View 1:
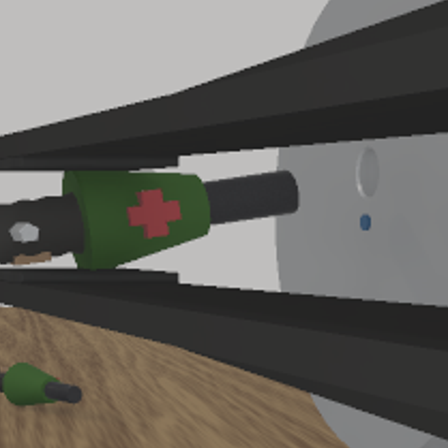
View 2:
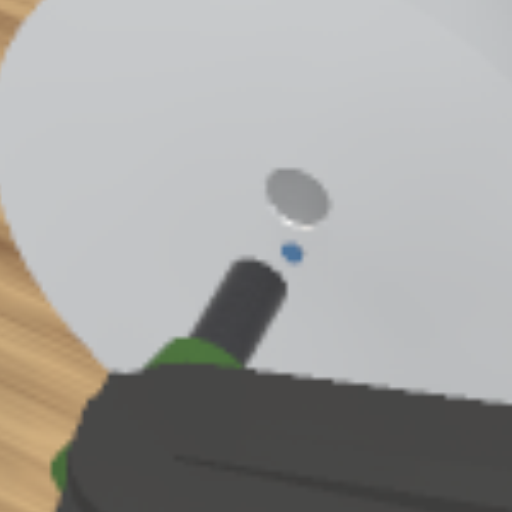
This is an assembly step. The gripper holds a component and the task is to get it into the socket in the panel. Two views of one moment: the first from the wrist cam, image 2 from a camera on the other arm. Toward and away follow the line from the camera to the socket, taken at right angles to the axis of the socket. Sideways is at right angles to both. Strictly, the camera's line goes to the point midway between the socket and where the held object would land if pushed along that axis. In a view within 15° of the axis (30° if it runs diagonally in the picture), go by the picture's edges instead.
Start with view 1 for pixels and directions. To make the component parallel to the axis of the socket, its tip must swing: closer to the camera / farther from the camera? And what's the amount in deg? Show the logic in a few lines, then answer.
If it were straight, the component would be seen about 71° from end-on
It's seen about 71° from end-on
Its tail end leans 71 - 71 = 0°
Answer: 0°
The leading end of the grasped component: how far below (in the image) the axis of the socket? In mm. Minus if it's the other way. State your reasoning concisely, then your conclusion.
Tip at (290, 191), socket at (367, 172)
Gap along the axis ≈ 8.6 mm
Pushed straight in, it lands at (369, 191)
Its miss has a component of 18.3 px down in the image
Scale that way ≈ 8.26 px/mm
Offset = 18.3 / 8.26 = 2.2 mm
Answer: 2.2
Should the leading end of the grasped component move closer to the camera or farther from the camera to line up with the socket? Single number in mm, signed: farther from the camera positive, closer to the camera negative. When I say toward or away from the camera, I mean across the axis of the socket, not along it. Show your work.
View 1: tip at (290, 191), socket at (367, 172)
View 2: tip at (259, 280), socket at (296, 199)
Let g be the gap along the axis, d the offset away from view 1's camera, and s the offset downward in view 1
s ≈ 2.2 mm
In view 1 it looks 7.8 mm out along the axis: 0.93 g + 0.37 d = 7.8
In view 2 it looks 1.3 mm across the axis (right is positive): -0.93 d + 0.37 s = 1.3
Solving: g = 8.6 mm, d = -0.5 mm
Answer: 0.5
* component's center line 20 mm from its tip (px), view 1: (116, 217)
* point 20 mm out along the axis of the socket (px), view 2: (195, 343)
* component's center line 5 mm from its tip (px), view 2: (234, 323)
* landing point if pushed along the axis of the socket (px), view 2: (300, 220)
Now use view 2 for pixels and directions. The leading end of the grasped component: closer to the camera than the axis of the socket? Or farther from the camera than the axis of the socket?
farther
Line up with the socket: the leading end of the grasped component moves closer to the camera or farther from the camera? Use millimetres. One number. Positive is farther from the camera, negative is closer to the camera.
-1.9
